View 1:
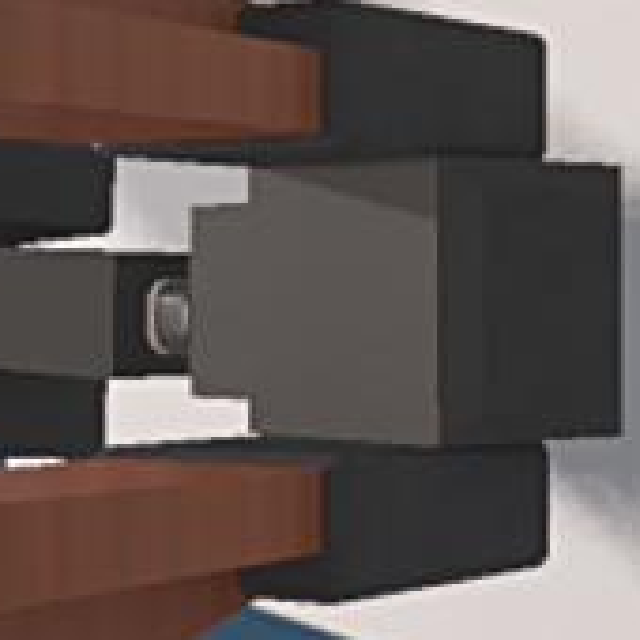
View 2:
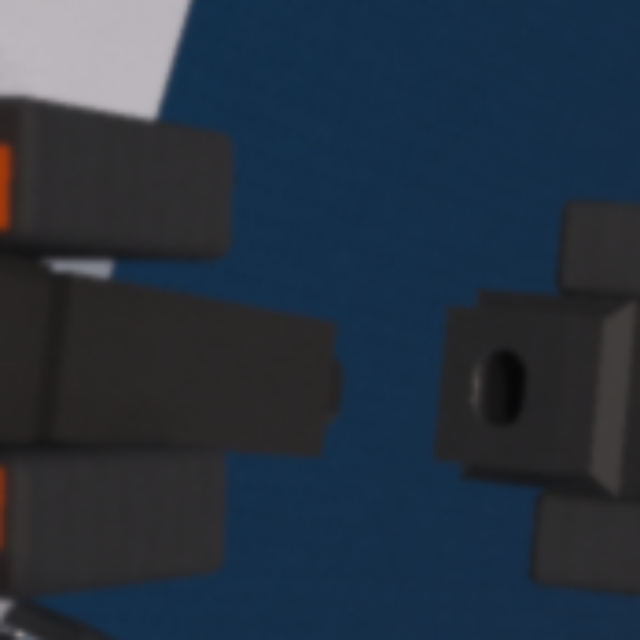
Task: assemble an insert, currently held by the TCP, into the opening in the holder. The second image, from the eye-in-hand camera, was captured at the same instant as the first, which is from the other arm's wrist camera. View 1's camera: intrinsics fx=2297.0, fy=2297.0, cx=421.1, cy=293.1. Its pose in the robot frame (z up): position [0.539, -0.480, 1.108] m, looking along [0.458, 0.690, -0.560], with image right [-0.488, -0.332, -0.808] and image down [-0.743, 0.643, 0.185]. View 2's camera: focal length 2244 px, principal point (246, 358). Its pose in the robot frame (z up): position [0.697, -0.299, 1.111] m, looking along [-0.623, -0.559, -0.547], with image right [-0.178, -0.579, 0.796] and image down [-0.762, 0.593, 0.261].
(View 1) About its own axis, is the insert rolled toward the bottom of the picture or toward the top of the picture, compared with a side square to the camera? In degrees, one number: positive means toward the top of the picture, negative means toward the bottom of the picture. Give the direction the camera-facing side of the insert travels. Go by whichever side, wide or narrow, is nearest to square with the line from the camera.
-4
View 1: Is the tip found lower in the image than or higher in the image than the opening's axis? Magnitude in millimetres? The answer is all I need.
1.0 mm lower
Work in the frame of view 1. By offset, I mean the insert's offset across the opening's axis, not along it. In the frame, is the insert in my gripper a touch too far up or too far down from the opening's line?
down
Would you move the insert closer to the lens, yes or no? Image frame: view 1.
Yes
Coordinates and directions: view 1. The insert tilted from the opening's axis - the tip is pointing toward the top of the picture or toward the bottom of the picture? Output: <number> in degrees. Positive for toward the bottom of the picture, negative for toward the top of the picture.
+2
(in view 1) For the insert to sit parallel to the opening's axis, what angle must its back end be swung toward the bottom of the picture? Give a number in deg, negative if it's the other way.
+2
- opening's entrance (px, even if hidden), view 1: (255, 301)
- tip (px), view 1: (205, 318)
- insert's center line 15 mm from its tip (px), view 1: (83, 310)
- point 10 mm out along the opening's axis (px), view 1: (159, 302)
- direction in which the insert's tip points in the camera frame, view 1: [0.62, 0.03, -0.79]
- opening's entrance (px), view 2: (500, 388)
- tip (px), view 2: (322, 390)
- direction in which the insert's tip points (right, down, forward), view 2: [0.50, 0.07, 0.86]
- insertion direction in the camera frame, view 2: [0.50, 0.04, 0.86]
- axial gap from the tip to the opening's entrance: 13.9 mm
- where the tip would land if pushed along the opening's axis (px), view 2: (420, 396)
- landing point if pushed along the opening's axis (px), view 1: (338, 319)
